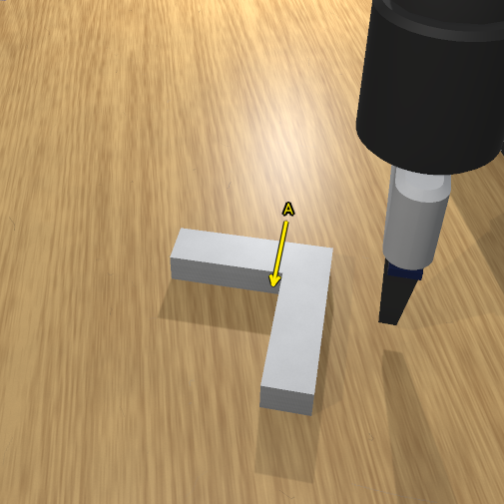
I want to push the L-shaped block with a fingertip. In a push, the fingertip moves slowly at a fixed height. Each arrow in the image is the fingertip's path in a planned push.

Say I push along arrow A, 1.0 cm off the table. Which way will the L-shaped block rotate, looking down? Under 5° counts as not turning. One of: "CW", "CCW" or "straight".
straight
